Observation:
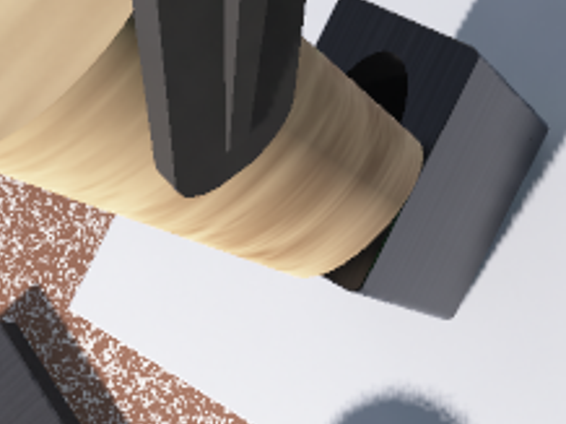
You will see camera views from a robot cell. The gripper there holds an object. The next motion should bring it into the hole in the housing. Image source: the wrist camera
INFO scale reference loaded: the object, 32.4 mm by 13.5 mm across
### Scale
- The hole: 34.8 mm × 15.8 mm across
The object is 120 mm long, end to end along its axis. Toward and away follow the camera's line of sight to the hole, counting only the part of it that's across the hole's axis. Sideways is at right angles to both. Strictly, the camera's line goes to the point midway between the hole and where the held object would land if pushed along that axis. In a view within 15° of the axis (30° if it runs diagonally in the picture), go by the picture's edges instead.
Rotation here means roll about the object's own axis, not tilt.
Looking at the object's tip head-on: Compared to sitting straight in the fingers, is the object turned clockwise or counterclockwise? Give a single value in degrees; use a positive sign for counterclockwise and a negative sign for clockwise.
0

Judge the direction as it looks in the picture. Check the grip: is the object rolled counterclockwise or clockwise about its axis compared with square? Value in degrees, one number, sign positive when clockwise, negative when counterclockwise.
0

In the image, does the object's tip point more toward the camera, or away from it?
away
